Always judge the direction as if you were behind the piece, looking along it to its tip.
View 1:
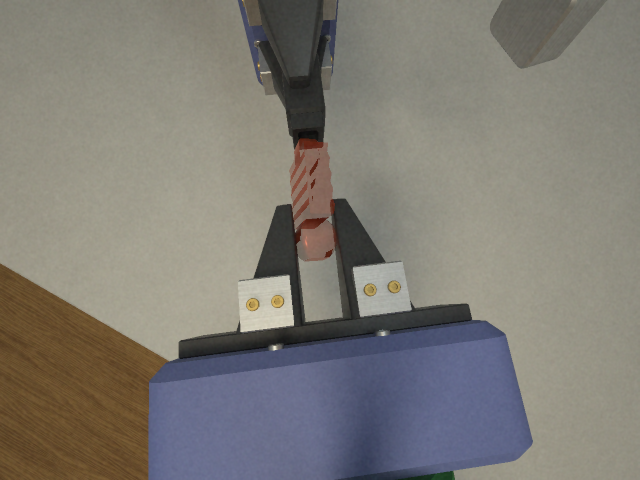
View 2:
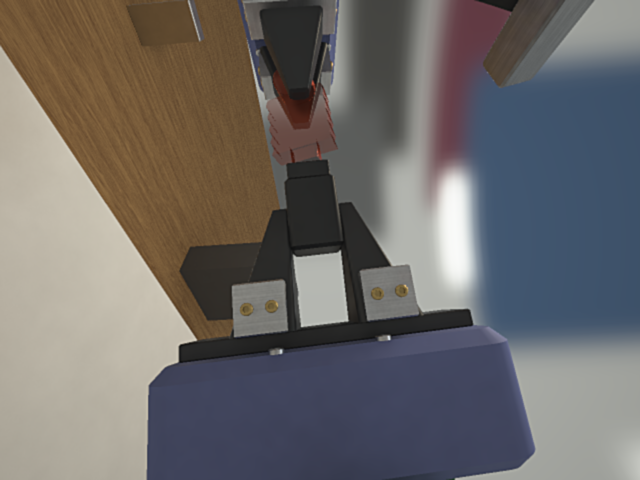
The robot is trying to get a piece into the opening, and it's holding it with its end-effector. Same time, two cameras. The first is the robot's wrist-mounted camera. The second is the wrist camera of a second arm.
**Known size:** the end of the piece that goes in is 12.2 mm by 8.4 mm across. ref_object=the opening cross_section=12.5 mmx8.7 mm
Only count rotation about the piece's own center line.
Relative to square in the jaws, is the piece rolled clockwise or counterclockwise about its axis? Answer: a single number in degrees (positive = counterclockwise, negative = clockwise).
-16
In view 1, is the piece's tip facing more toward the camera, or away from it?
Away
